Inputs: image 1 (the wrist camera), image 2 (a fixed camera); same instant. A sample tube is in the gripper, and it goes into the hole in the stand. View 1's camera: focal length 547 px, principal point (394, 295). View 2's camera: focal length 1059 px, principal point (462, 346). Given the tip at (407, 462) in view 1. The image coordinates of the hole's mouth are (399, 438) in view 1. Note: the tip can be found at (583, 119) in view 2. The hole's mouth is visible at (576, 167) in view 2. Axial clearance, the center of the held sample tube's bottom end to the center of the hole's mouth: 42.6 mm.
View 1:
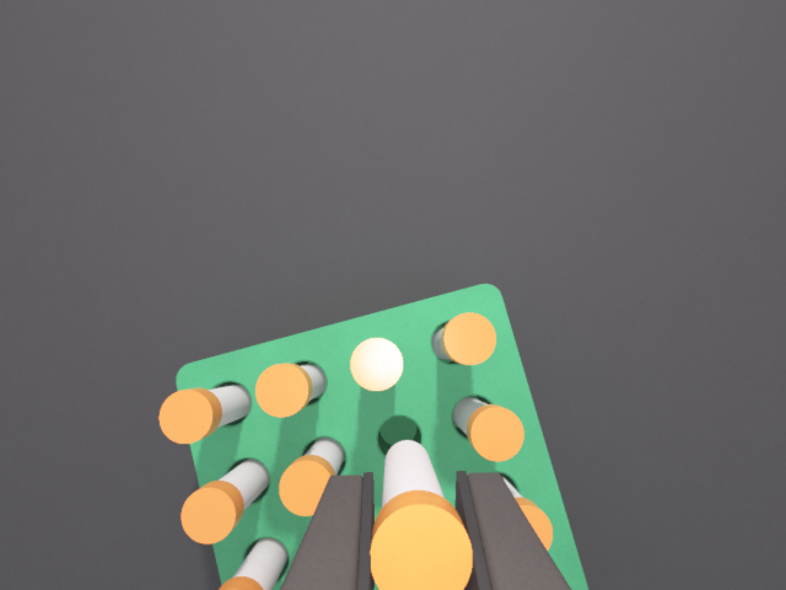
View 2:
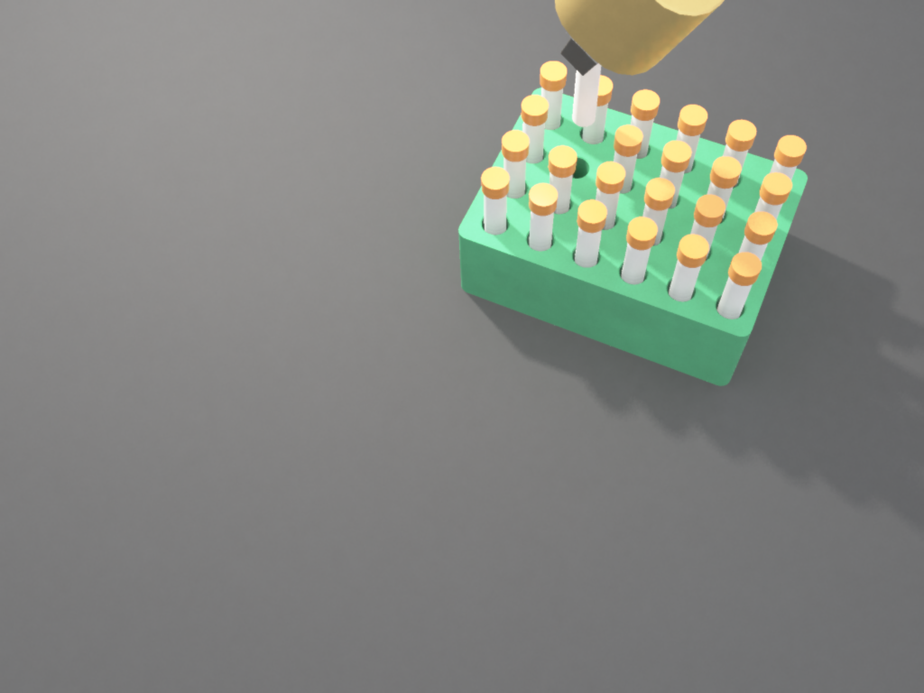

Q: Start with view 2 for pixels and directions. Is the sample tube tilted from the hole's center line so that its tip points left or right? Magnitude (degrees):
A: right, 0.4°

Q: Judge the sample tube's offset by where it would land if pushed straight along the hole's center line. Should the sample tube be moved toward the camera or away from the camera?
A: toward the camera

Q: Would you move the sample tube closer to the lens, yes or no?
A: Yes

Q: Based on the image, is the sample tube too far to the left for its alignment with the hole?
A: No
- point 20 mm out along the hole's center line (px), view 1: (400, 447)
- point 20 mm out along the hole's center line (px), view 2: (578, 145)
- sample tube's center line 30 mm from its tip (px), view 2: (587, 82)
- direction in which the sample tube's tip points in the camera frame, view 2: [0.03, 0.48, 0.87]
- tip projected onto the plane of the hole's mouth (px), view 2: (578, 166)
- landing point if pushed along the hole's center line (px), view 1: (403, 440)
